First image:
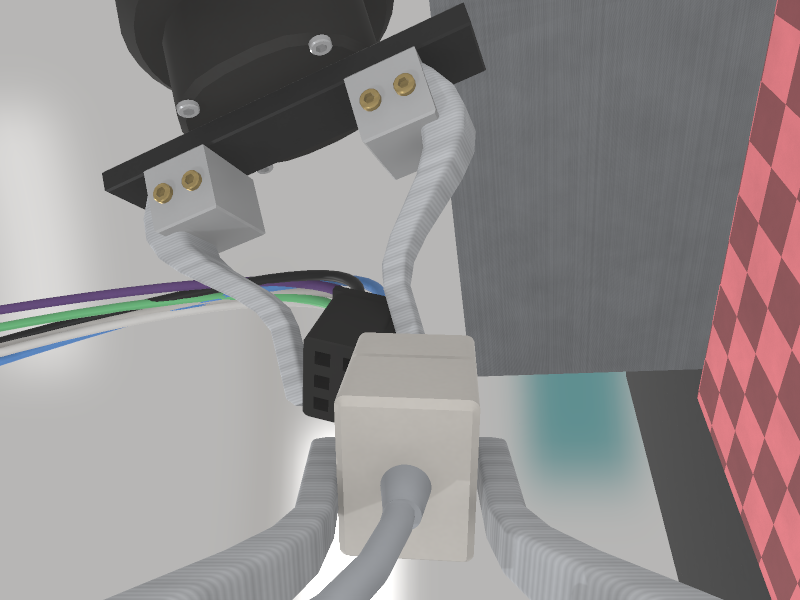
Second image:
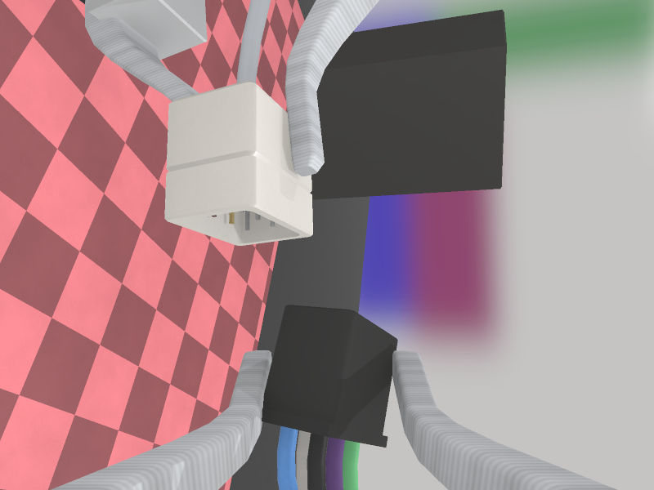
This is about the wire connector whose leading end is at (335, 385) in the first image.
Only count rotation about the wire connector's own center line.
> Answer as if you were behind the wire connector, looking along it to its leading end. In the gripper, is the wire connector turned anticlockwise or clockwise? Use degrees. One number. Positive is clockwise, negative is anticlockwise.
-30
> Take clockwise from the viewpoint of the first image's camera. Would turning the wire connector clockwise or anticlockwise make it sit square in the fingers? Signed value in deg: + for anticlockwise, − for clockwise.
30
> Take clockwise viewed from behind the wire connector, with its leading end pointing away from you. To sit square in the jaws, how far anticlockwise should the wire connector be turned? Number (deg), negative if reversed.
-30
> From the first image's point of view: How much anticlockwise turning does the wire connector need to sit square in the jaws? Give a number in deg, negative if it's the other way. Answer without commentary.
30
